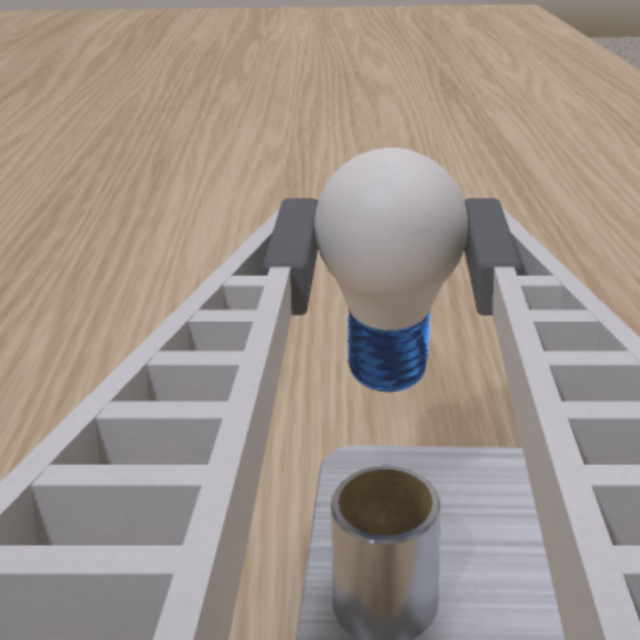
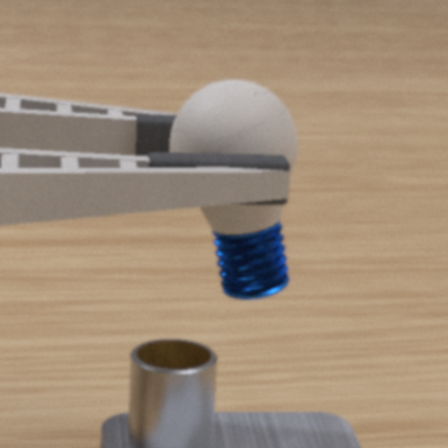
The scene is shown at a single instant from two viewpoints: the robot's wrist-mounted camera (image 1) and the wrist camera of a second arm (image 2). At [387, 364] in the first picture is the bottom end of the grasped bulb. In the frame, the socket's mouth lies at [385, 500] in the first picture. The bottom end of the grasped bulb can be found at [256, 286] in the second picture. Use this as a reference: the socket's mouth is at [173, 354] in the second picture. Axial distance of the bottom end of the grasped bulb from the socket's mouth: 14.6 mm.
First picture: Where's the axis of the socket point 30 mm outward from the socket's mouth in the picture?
[385, 332]

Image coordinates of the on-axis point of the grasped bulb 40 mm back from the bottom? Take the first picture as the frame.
[392, 167]

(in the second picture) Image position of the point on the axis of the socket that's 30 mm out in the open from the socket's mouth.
[179, 210]

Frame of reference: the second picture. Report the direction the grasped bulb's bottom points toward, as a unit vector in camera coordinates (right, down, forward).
[0.15, 0.90, 0.40]

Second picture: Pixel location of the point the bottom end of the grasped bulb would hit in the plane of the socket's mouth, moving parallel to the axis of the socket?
[251, 354]

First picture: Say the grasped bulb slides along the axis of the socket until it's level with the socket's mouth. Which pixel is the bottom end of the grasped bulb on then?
[387, 437]

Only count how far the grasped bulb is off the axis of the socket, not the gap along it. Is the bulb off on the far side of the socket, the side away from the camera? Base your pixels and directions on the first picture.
Yes

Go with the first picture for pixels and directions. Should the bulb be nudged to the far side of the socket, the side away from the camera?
No

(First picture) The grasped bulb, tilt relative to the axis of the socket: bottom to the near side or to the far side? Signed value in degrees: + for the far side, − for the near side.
12

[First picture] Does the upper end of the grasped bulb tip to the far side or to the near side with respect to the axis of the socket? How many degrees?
near side, 12°
